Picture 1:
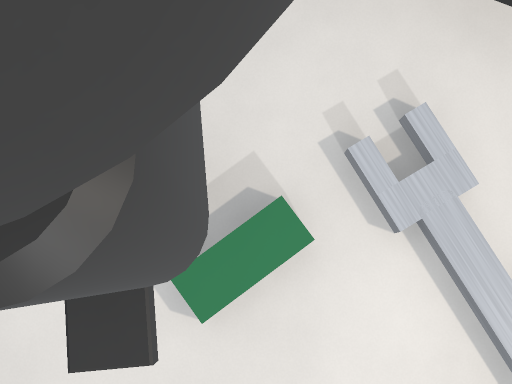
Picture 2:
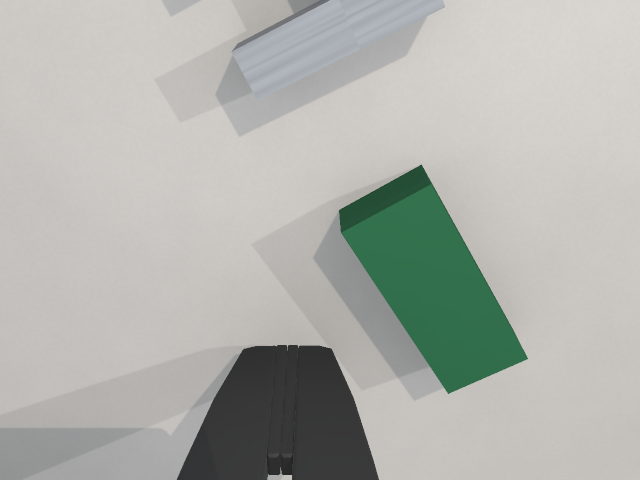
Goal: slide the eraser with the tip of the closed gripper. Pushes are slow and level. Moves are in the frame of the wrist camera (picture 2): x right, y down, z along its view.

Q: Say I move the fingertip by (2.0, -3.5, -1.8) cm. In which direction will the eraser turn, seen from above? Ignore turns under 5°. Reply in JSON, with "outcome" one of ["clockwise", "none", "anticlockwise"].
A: {"outcome": "clockwise"}

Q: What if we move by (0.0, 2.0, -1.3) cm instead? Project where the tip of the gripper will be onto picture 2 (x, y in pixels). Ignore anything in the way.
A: (284, 456)
